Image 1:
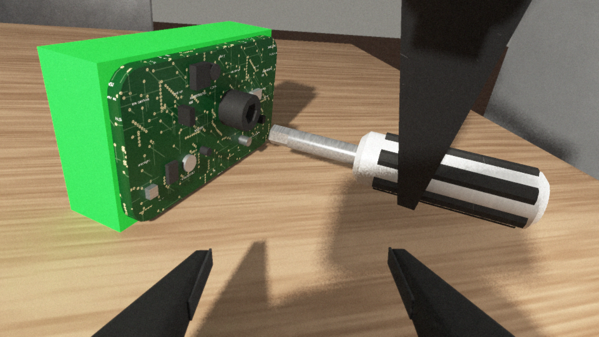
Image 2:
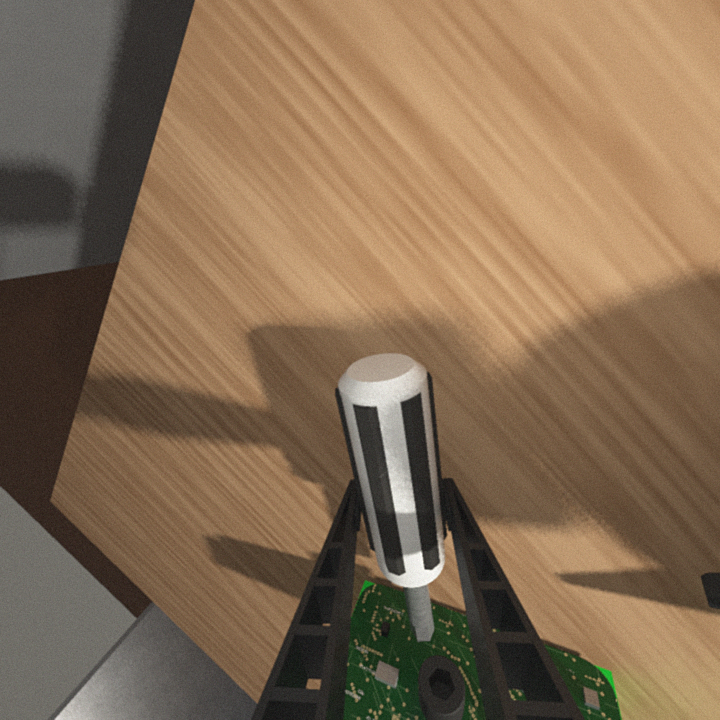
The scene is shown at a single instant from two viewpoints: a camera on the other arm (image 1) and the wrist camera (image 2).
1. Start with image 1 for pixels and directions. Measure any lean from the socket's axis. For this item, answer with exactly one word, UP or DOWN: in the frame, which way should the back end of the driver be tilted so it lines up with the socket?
DOWN
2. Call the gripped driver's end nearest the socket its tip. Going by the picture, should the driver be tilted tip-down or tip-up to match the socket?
tip-up
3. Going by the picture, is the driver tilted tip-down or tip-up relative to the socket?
tip-down
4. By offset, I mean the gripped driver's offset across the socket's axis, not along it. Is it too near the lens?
No
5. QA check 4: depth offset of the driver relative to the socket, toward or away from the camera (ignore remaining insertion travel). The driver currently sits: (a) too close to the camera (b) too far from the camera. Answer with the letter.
b
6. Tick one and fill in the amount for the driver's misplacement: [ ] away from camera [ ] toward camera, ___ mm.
Away from camera, 13.3 mm
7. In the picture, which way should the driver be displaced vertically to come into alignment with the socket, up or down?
Up
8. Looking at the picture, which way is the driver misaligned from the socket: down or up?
Down
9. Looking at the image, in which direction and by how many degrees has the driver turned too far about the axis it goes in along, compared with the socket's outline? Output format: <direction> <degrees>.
counterclockwise 18
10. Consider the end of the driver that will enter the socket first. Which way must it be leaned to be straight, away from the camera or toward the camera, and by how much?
Away from the camera, 4°
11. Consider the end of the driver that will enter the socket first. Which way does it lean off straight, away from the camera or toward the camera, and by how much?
Toward the camera, 4°
